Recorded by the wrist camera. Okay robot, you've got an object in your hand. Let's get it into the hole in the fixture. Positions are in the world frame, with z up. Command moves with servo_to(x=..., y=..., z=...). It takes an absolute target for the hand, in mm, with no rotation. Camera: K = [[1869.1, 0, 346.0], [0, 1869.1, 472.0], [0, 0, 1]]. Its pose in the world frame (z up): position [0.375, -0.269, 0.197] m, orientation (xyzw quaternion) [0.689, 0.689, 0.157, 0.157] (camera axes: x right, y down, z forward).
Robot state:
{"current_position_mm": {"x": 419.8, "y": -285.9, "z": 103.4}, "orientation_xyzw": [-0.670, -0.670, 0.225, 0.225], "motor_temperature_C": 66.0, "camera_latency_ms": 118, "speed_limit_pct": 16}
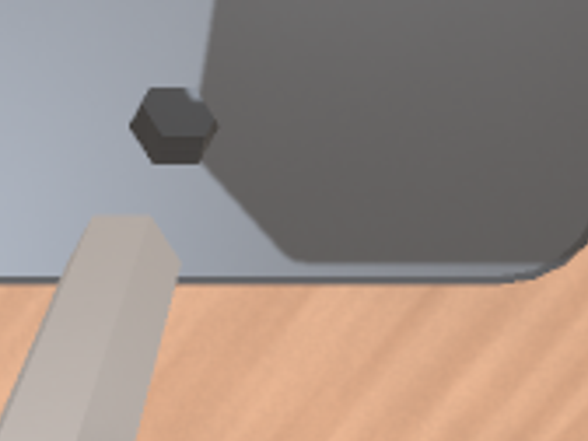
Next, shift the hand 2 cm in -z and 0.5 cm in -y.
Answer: servo_to(x=419.8, y=-290.9, z=83.4)
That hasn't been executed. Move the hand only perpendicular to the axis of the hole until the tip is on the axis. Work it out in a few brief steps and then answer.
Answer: Now at {"x": 419.8, "y": -285.9, "z": 103.4}
Move by {"x": 1.6, "y": 0.0, "z": 0.0}
x: 419.8 + 1.6 = 421.4
y: -285.9 + 0.0 = -285.9
z: 103.4 + 0.0 = 103.4
Answer: servo_to(x=421.4, y=-285.9, z=103.4)
